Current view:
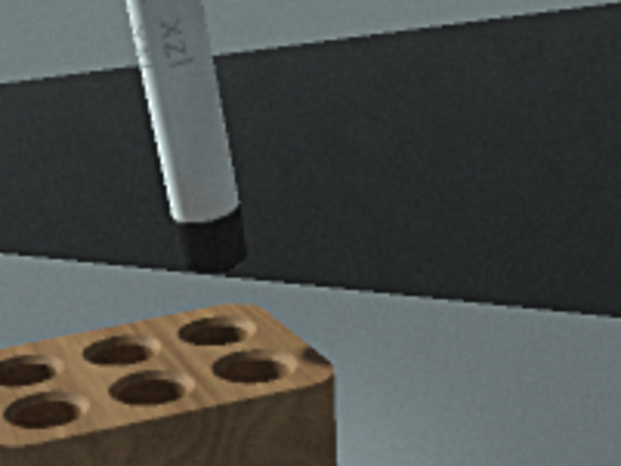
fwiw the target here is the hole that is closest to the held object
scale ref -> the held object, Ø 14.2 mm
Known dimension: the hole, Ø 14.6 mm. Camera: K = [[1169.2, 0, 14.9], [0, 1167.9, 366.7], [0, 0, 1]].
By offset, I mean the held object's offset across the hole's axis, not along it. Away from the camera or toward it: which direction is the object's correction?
Away from the camera.

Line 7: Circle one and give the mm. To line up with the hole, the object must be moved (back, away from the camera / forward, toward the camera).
Back, away from the camera, 5.0 mm

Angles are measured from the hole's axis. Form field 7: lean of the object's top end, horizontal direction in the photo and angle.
Left, 6°

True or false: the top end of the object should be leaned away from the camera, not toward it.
True

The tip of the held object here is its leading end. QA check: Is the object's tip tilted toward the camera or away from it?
The tip is tilted 7° away from the camera.
